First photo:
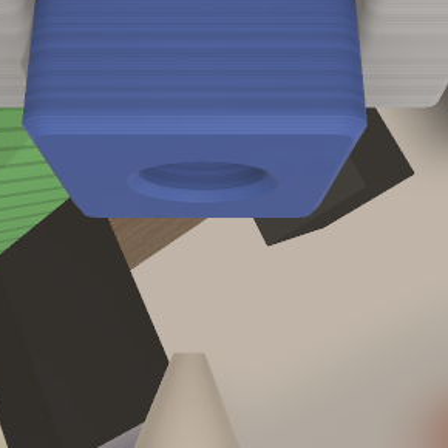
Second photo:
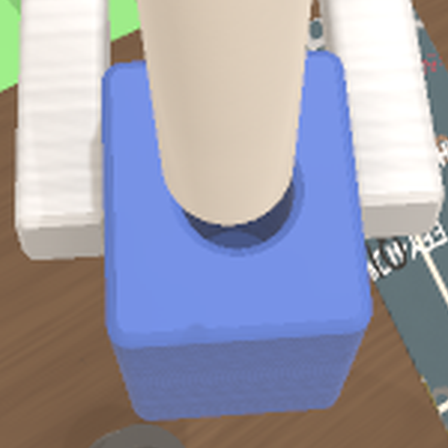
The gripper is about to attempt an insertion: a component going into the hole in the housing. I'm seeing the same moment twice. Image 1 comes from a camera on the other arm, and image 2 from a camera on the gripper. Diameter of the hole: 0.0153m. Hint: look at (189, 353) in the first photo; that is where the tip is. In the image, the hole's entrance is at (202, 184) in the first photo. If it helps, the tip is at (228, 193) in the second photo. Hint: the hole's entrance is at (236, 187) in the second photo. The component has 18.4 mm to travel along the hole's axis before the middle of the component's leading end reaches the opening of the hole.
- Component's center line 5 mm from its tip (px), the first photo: (188, 401)
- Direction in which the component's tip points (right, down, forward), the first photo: [0.01, -0.91, 0.40]
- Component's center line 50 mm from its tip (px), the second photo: (224, 30)
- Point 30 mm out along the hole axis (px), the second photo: (238, 110)
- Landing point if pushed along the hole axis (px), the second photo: (228, 234)
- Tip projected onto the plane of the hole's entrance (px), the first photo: (190, 196)
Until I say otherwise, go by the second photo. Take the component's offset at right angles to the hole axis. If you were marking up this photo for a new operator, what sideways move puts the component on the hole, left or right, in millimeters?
Right, 1.1 mm
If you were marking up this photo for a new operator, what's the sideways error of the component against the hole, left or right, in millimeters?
Left, 1.1 mm
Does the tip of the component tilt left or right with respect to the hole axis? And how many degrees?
Right, 1°
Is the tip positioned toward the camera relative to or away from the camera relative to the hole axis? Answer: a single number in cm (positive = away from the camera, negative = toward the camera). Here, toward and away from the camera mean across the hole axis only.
-0.61
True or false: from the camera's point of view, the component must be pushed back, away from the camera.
True
